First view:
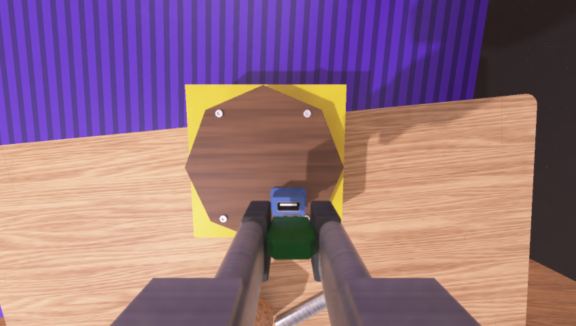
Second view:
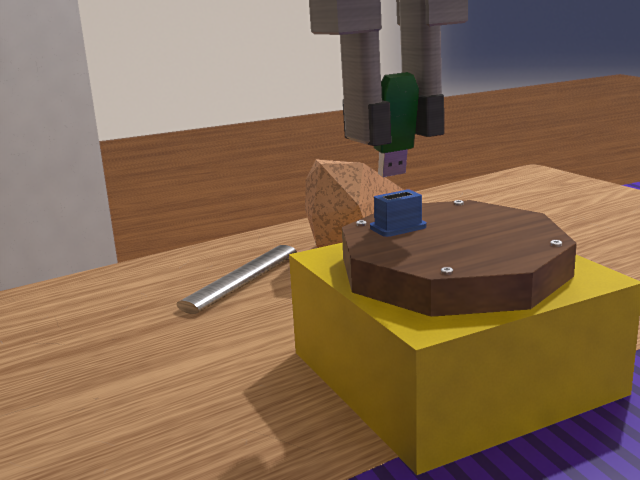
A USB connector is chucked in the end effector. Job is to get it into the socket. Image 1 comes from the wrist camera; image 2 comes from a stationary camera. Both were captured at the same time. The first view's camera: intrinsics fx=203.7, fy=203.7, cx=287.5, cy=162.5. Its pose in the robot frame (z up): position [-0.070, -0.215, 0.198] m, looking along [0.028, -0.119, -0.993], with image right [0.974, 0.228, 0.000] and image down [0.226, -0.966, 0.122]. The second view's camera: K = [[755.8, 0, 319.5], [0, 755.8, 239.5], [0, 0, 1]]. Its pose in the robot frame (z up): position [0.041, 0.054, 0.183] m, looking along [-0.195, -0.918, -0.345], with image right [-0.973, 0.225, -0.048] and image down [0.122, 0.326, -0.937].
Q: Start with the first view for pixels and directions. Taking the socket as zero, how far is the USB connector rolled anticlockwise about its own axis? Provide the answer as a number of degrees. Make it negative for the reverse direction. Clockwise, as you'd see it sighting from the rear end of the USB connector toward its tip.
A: 0
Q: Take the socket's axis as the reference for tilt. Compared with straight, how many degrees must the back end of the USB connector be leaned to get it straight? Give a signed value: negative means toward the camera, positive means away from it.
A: +9°
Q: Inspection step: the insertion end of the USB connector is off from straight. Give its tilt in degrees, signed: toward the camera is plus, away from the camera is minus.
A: -9°
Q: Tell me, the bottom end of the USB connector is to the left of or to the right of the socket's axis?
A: right
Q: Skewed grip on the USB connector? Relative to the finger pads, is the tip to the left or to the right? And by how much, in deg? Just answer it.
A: 0 deg
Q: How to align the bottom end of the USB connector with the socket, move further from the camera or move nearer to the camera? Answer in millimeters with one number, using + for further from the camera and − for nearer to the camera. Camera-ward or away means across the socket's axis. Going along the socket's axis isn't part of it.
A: -3
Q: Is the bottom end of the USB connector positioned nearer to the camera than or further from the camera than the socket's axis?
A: further
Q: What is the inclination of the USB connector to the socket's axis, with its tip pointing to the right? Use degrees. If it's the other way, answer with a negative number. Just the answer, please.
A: 0
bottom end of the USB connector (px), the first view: (290, 218)
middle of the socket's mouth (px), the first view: (288, 206)
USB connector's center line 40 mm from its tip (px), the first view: (291, 246)
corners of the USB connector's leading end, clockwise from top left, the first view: (279, 213), (301, 213), (301, 222), (279, 222)
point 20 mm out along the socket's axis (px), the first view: (288, 220)
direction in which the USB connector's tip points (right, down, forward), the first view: [0.00, 0.03, 1.00]
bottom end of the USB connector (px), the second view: (391, 173)
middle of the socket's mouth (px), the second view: (397, 195)
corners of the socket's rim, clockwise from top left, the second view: (382, 196), (406, 191), (412, 194), (388, 199)
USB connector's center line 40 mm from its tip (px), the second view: (398, 85)
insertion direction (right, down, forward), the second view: [0.05, 0.94, 0.34]
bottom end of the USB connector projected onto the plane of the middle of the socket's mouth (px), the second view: (392, 194)
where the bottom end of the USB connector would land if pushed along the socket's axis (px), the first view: (290, 211)
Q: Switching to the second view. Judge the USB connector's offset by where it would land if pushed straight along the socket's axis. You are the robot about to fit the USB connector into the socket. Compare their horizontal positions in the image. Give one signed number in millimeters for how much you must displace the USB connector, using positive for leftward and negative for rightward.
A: -2 mm
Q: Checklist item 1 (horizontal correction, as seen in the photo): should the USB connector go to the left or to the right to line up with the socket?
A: Right
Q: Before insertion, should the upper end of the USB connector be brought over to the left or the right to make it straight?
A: left
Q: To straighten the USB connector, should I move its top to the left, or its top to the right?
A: Top to the left
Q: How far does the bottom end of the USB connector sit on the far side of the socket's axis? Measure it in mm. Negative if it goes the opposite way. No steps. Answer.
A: +2
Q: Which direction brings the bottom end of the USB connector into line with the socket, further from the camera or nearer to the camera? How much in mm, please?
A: nearer, 2 mm
